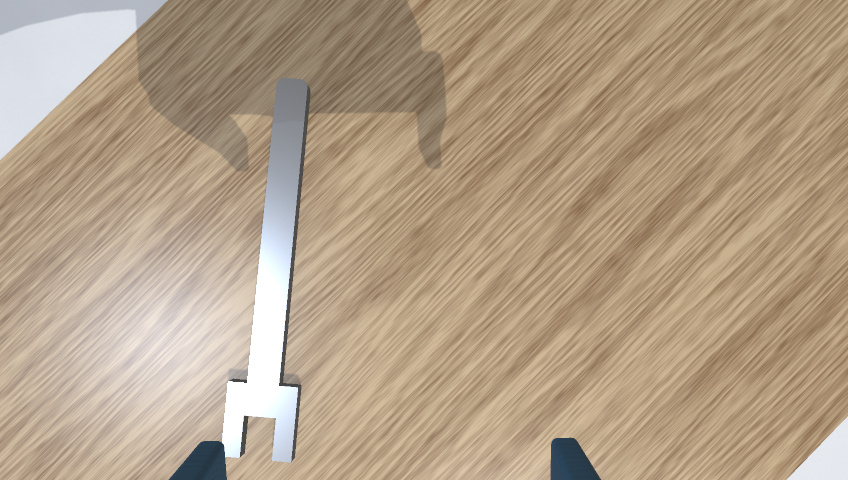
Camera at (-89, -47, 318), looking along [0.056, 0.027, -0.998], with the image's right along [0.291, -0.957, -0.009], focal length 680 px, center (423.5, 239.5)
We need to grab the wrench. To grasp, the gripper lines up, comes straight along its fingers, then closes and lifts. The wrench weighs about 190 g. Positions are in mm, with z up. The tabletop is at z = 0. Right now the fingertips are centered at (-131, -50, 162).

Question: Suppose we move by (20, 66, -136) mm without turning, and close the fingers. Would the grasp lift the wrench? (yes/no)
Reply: no
